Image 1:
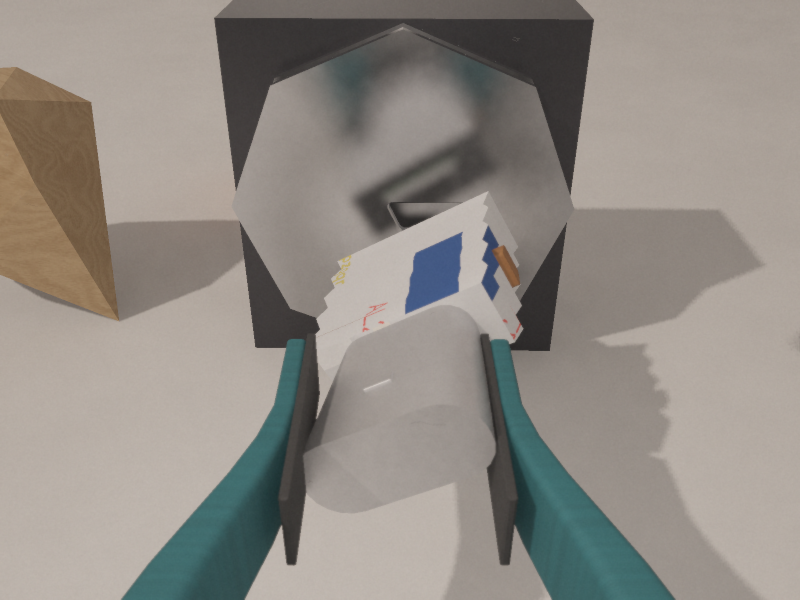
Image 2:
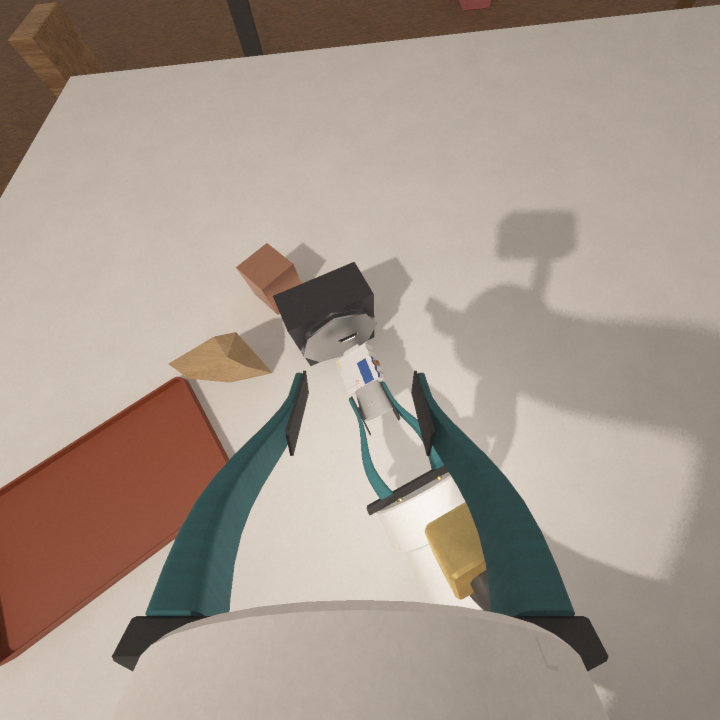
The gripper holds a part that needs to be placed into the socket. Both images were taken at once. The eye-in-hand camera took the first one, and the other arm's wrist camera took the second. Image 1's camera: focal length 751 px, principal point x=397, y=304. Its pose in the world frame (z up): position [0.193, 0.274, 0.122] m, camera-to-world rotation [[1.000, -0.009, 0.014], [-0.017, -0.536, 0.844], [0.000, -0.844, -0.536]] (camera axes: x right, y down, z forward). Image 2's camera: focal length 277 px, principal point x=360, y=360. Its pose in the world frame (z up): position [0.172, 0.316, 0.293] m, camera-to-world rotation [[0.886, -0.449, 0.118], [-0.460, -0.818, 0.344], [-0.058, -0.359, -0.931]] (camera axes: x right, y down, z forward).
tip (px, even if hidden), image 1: x=427, y=241
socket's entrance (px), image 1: x=434, y=217
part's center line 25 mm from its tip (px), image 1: x=418, y=300
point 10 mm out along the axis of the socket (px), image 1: x=435, y=237
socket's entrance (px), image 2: x=348, y=337
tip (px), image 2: x=351, y=348
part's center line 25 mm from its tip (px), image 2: x=360, y=371
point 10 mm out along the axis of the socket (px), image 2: x=352, y=346
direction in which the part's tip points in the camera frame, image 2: [-0.35, -0.86, 0.36]
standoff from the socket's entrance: 13 mm
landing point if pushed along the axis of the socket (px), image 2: x=346, y=338
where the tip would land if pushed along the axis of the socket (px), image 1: x=427, y=217
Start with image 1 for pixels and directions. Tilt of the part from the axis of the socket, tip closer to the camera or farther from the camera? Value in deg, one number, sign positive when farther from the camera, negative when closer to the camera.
1
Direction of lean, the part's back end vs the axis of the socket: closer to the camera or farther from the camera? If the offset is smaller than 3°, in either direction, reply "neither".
neither
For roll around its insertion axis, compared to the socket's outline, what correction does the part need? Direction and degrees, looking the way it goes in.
Clockwise 30°
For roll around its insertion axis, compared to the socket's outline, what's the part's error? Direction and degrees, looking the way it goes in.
Counterclockwise 30°
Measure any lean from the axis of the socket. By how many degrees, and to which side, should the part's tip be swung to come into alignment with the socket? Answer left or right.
5 degrees, left
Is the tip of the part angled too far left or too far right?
Too far right
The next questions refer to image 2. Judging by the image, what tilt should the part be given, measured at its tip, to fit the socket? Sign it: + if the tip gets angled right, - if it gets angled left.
-5°
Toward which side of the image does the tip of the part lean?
Right
